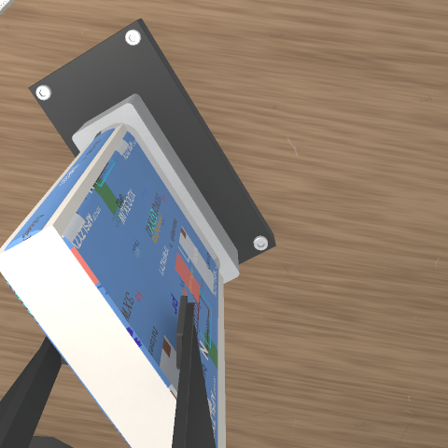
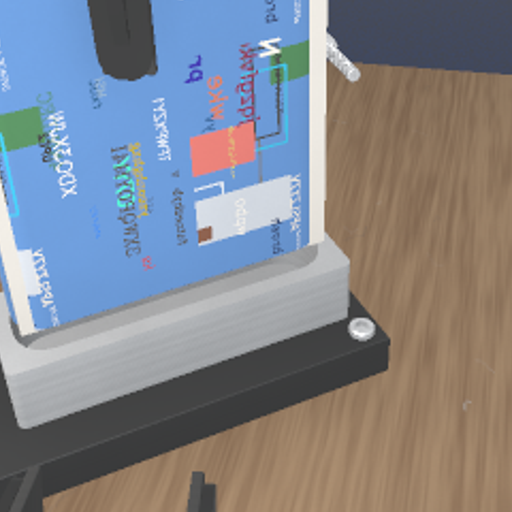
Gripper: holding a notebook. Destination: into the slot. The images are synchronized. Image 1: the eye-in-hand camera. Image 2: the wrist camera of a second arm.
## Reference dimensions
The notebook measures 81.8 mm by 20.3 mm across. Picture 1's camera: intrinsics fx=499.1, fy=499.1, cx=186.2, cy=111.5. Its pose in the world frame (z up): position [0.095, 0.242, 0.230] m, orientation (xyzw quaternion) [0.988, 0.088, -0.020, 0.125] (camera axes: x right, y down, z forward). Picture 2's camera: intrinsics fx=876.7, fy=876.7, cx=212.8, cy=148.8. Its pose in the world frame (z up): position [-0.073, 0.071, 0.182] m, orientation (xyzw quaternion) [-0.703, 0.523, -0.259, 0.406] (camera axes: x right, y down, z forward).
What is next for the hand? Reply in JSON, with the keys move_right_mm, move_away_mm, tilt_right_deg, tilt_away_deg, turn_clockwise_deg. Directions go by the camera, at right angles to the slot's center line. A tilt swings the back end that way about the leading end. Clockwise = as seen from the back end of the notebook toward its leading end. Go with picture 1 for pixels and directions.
{"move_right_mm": 0.2, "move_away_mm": 0.2, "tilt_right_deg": 0, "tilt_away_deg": 0, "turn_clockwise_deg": 0}

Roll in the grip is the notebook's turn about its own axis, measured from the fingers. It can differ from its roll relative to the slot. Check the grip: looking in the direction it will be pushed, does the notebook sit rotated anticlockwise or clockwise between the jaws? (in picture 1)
It sits rotated anticlockwise between the jaws.

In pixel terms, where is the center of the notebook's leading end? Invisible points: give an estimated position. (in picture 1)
(156, 212)

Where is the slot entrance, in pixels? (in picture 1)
(157, 207)

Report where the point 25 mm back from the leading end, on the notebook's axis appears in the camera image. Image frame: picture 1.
(147, 242)

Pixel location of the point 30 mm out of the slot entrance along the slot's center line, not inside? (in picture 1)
(148, 242)

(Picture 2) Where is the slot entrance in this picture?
(169, 280)

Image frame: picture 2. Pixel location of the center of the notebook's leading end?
(166, 265)

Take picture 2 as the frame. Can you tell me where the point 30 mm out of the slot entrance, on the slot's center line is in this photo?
(158, 186)

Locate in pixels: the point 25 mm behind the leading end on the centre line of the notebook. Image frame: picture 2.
(157, 186)

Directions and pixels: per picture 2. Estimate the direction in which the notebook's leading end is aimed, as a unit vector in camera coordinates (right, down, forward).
[0.06, 0.84, 0.54]

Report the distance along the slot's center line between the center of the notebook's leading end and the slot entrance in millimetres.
5.3 mm

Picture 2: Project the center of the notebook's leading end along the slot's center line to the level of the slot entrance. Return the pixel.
(168, 280)

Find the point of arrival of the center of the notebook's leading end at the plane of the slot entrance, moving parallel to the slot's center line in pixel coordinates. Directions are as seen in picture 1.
(157, 207)
